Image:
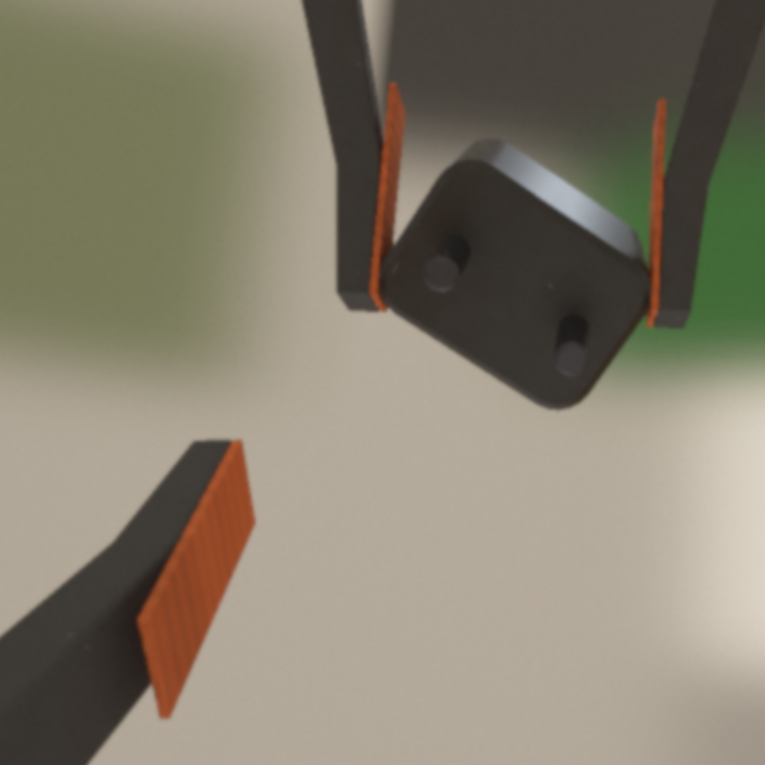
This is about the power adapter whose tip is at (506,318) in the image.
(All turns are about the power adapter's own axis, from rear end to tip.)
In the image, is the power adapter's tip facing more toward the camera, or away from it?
Toward
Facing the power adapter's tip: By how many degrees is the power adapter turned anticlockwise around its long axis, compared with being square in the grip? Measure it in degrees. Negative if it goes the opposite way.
-31
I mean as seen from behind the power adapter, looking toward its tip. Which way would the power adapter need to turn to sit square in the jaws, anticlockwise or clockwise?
Clockwise
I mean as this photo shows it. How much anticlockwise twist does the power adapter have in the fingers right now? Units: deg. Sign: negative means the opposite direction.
-31
